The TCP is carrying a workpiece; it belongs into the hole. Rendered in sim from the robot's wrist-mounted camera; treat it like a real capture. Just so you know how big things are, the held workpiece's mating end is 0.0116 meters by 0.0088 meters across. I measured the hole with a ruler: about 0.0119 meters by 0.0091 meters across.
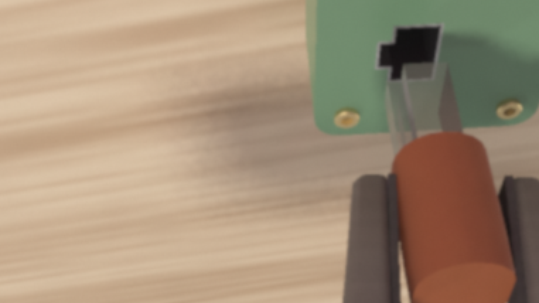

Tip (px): (421, 88)
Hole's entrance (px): (414, 53)
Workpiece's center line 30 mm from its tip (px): (454, 255)
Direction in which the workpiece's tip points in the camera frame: [-0.08, -0.83, 0.55]
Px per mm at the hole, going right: 6.4
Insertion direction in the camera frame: [-0.08, -0.83, 0.55]
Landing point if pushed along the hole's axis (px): (414, 53)
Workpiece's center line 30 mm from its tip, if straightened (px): (453, 255)
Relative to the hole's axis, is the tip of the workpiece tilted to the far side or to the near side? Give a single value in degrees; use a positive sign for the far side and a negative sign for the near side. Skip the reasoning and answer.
0
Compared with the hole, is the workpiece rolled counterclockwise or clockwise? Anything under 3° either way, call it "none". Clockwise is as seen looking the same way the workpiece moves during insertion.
none
